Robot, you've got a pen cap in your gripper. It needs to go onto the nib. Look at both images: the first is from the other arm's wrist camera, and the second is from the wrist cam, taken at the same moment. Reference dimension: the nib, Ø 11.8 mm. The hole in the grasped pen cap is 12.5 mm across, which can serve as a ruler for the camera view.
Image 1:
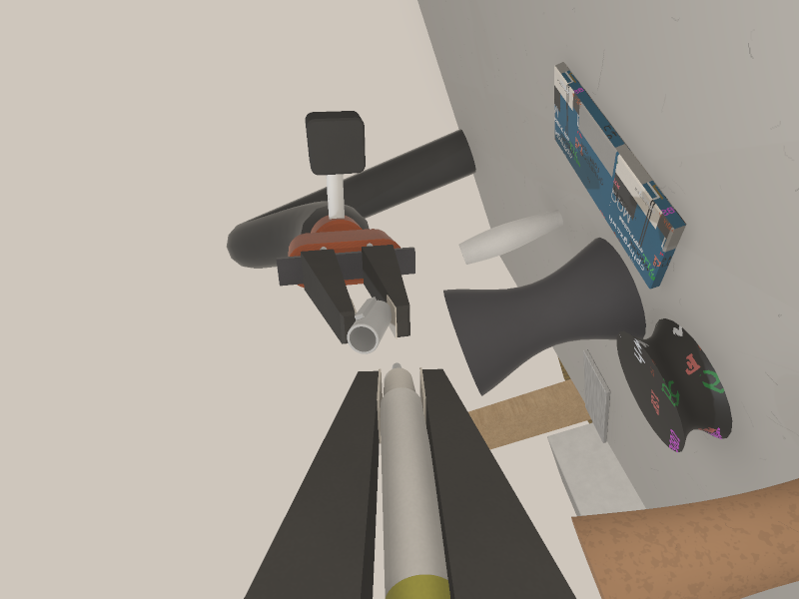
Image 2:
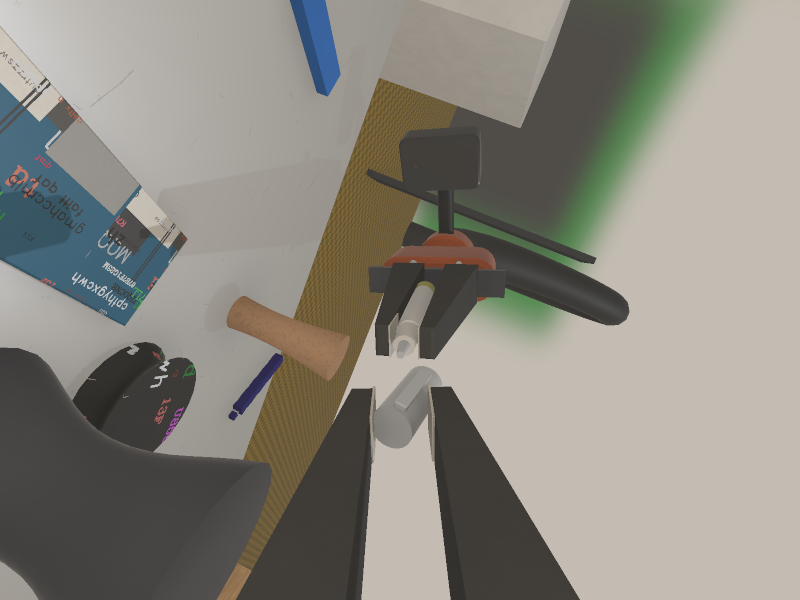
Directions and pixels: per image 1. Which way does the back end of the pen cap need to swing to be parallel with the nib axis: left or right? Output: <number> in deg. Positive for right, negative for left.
-14
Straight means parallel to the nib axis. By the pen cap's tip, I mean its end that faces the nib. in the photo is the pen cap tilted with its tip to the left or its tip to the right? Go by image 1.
left
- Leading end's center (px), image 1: (362, 339)
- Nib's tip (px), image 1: (396, 366)
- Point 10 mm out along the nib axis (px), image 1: (395, 355)
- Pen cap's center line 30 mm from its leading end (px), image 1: (377, 315)
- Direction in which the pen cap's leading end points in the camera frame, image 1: [-0.18, 0.32, -0.93]
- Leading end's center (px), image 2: (424, 383)
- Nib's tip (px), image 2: (400, 355)
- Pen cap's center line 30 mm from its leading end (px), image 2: (393, 424)
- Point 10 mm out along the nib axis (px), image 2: (396, 364)
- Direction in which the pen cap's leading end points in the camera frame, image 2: [0.39, -0.29, 0.88]
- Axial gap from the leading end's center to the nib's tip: 26 mm
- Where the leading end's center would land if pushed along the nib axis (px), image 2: (431, 355)
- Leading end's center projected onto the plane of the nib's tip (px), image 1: (361, 367)
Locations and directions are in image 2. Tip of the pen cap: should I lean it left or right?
Left.
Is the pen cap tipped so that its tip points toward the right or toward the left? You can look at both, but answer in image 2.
Its tip points toward the right.
